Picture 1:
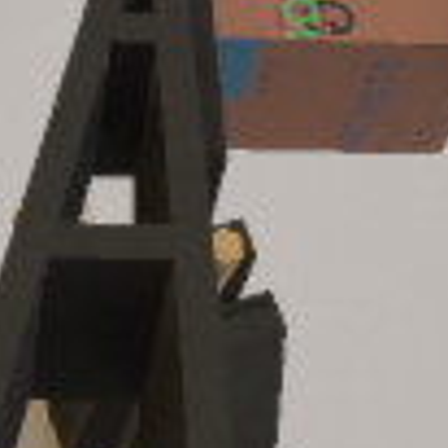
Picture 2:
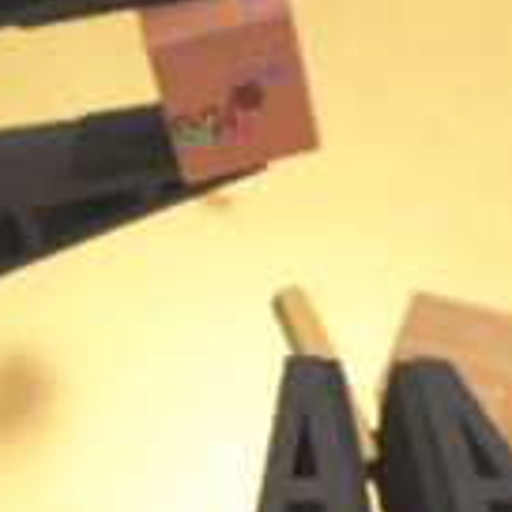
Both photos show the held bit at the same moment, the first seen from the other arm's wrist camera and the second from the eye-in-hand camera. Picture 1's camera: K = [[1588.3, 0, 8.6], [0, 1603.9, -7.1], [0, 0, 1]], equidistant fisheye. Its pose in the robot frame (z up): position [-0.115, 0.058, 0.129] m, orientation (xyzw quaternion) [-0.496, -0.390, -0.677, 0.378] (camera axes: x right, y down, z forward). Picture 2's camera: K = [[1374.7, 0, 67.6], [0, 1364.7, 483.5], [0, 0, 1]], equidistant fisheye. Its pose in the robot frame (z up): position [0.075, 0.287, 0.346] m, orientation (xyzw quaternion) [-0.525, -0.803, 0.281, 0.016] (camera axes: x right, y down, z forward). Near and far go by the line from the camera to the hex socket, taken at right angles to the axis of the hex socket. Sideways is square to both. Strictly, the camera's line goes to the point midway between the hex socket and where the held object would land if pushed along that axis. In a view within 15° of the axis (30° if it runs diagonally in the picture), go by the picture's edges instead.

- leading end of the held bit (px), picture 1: (225, 247)
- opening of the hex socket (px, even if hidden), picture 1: (294, 43)
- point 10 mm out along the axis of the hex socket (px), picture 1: (277, 89)
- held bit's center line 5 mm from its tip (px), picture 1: (218, 257)
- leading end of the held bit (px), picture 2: (288, 298)
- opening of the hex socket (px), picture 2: (248, 98)
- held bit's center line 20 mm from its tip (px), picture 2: (335, 401)
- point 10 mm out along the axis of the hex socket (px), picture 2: (258, 133)
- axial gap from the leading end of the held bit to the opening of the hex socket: 48.8 mm
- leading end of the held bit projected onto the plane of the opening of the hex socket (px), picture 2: (233, 100)
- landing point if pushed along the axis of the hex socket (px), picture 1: (299, 62)

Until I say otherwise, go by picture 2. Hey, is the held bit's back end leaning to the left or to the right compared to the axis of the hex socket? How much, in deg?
right, 7°

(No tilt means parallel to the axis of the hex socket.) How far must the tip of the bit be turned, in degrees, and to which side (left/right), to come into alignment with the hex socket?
7 degrees, right

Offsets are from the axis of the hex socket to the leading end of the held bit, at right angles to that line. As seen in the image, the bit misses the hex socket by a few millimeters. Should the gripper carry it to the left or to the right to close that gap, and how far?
To the right, 2.3 mm

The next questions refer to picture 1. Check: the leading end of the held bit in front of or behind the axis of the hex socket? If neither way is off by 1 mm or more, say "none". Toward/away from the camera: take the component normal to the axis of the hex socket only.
in front

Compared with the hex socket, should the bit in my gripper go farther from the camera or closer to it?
It should go farther from the camera.
